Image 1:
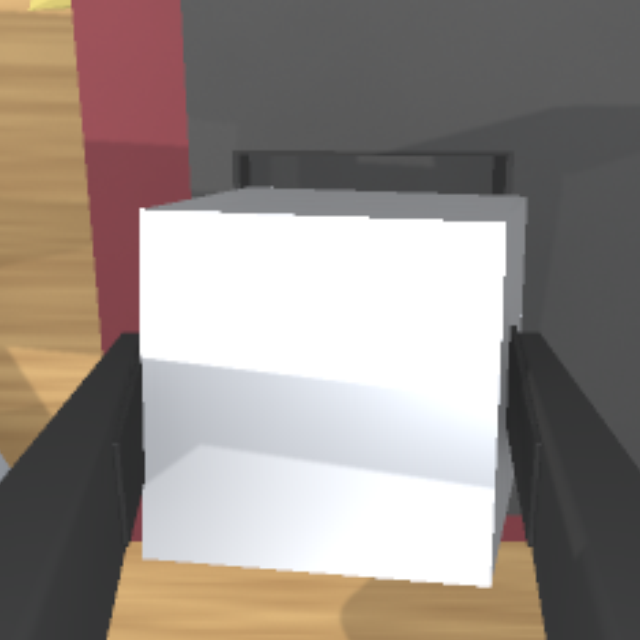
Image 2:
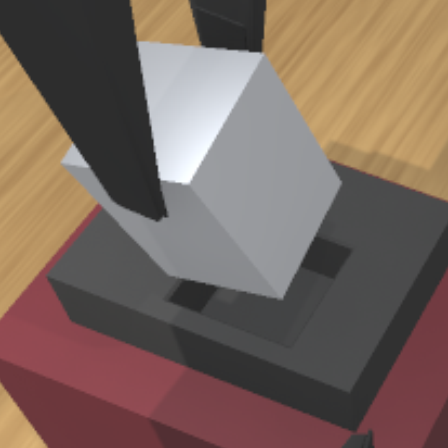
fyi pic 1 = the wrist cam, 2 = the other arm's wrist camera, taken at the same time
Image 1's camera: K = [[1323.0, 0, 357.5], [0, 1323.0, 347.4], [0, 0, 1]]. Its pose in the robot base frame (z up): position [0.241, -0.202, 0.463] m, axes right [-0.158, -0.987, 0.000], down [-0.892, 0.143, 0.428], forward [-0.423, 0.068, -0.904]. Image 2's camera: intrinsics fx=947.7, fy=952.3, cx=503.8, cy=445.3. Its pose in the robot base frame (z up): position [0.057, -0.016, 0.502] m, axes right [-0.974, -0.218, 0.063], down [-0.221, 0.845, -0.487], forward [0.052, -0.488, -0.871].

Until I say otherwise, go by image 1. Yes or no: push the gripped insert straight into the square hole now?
No. Tilt the gripped insert's rear end 9° to the right and 16° further from the camera, pivoting on its leading end. Move the gripped insert 1.2 mm to the left. Then guide it straight in.

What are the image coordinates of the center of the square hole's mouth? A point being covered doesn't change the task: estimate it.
(372, 281)

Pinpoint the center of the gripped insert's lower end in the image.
(381, 330)

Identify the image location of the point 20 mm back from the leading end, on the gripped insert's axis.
(359, 353)

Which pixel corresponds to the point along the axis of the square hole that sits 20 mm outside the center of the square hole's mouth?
(373, 333)

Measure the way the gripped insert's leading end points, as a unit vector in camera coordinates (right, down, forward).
[0.17, -0.17, 0.97]

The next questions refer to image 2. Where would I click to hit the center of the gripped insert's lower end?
(254, 229)

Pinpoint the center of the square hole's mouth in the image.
(261, 272)

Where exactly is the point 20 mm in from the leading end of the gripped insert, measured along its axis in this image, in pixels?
(220, 185)

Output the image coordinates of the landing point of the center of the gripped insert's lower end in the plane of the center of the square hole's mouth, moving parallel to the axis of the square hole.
(264, 269)

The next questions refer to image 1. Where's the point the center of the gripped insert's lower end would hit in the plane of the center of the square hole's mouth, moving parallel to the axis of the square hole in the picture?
(379, 283)
